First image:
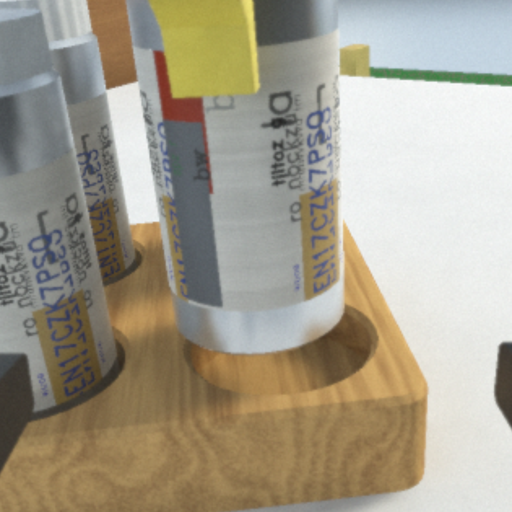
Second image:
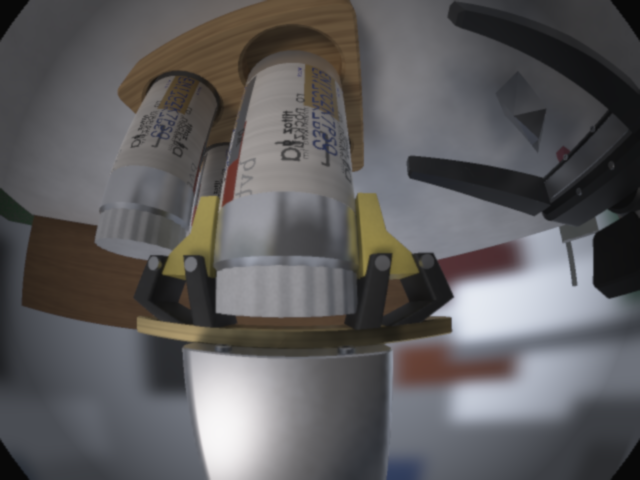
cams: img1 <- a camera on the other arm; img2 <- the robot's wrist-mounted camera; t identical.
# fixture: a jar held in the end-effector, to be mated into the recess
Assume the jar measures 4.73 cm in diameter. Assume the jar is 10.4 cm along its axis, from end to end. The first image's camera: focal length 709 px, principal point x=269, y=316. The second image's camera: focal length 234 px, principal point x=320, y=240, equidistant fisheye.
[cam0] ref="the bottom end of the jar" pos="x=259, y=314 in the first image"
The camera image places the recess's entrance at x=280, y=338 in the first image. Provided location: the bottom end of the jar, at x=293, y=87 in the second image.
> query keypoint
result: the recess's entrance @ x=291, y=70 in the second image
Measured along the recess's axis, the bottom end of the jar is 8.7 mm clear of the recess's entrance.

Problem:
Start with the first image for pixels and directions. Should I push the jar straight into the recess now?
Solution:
Not yet. Shift the jar 0.0052 m to the right. Then slide it straight in.
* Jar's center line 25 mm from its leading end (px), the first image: x=252, y=231
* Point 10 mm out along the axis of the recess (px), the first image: x=278, y=308
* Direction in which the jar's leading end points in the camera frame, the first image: [0.07, 0.88, 0.48]
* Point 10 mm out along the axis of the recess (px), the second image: x=290, y=81
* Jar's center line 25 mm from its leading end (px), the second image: x=291, y=120
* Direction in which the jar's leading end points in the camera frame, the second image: [-0.02, -0.96, 0.27]
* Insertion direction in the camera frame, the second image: [-0.02, -0.96, 0.27]
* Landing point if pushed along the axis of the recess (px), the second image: x=294, y=78
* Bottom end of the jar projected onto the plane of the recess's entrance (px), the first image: x=262, y=341

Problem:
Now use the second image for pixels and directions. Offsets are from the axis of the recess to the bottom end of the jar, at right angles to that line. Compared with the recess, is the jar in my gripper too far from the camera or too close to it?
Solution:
It's too far from the camera.

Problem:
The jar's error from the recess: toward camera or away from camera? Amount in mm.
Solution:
Away from camera, 4.9 mm.
